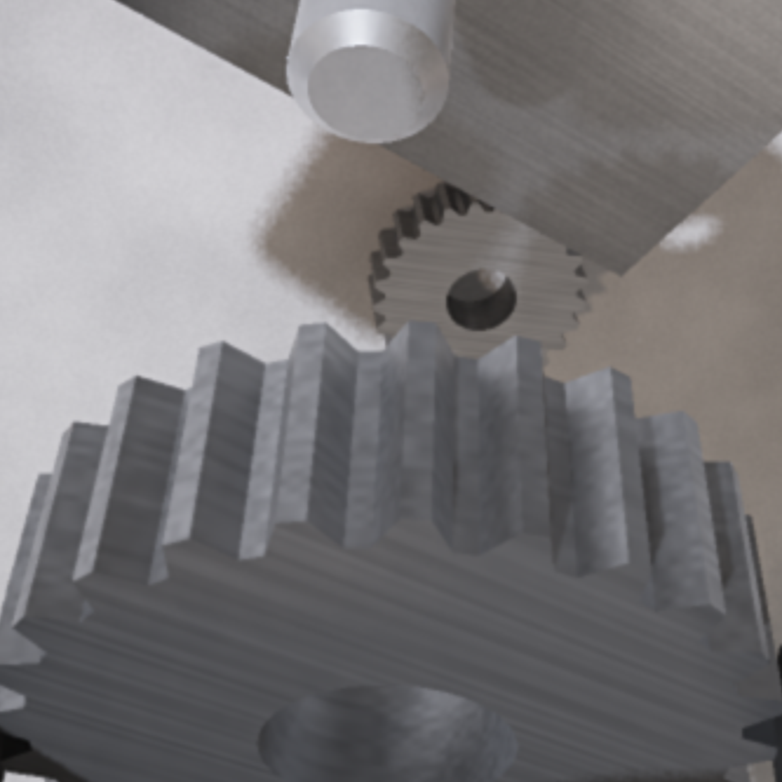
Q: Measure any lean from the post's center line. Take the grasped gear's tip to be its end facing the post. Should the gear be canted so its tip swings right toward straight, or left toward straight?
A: Right
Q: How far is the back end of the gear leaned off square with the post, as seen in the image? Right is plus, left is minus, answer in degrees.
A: 2°
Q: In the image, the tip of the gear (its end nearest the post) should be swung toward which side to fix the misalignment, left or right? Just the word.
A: right
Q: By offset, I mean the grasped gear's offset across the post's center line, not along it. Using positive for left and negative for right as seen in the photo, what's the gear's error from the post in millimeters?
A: -6.0 mm
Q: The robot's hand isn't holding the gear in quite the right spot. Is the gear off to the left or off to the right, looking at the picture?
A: It's off to the right.
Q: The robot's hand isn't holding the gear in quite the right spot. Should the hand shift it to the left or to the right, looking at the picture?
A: It should shift it to the left.
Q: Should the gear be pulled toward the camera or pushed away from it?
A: pulled
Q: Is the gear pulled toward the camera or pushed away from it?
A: pushed
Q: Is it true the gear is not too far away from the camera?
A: No
